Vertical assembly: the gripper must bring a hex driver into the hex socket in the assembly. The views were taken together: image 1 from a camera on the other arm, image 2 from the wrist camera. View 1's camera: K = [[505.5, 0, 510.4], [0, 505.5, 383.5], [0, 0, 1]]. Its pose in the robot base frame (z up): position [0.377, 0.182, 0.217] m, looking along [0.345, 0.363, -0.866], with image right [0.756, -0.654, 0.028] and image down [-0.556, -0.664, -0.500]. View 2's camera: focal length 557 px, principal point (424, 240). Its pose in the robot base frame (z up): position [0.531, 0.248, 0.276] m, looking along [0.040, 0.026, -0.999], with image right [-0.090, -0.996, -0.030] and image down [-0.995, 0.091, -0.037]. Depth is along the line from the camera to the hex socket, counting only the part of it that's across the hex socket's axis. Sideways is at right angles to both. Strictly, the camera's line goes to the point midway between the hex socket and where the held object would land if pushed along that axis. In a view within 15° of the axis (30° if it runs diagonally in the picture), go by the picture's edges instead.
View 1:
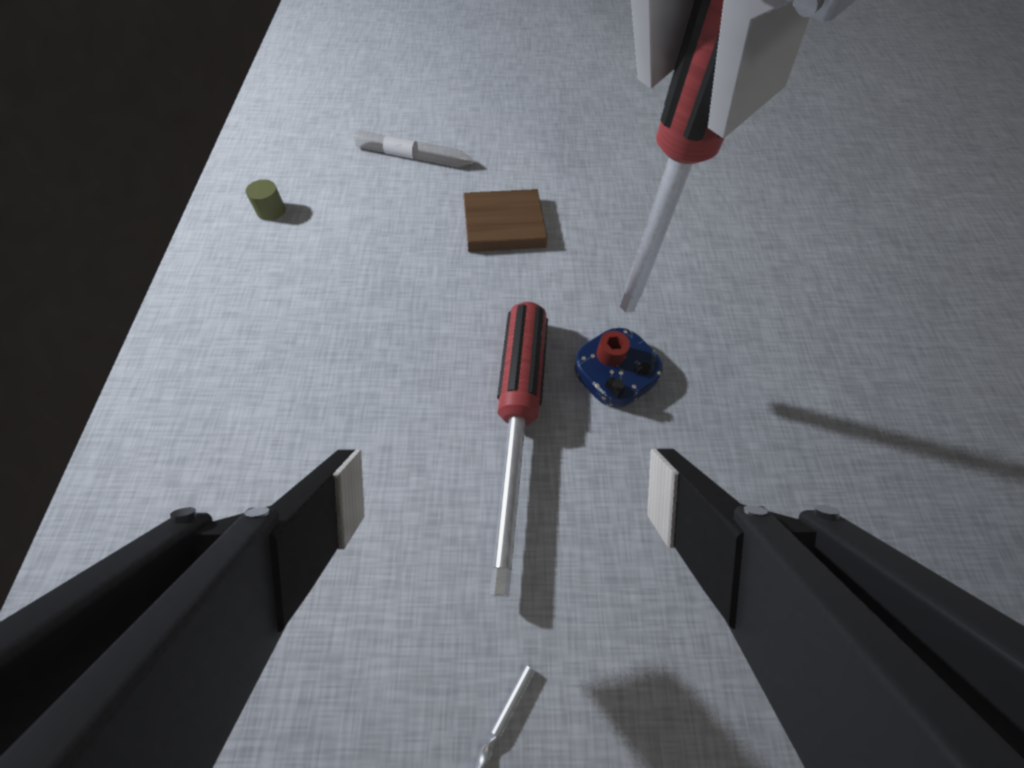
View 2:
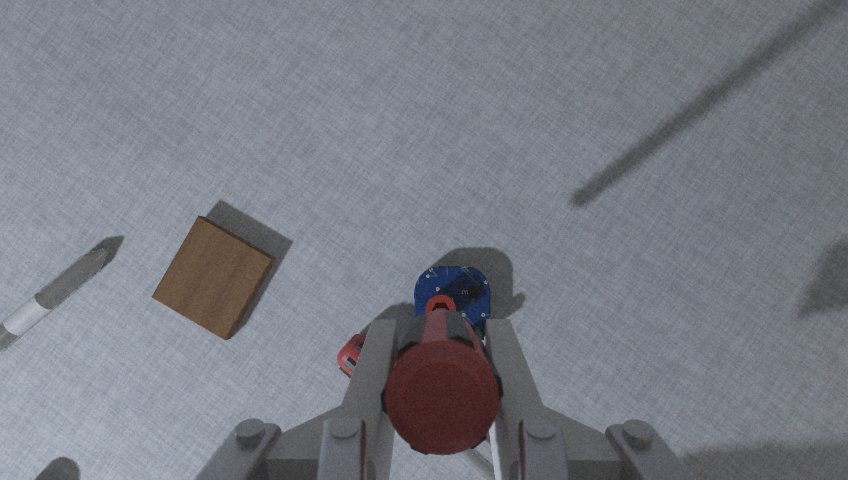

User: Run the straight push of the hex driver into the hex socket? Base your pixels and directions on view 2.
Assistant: Yes. It's lined up and straight, so slide it straight in.
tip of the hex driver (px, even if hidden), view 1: (628, 307)
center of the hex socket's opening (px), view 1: (615, 342)
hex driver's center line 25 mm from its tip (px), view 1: (642, 266)
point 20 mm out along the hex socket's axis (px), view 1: (624, 317)
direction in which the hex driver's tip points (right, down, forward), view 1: [-0.03, 0.50, 0.87]
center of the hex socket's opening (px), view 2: (440, 310)
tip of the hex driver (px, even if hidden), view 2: (440, 316)
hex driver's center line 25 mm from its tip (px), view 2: (441, 323)
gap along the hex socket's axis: 27.1 mm
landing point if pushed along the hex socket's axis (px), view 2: (440, 310)
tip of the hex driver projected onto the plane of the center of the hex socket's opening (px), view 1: (615, 343)

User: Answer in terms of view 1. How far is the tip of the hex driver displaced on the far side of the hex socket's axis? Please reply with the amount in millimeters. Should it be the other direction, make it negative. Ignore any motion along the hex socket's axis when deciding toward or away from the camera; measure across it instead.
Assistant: -0.1
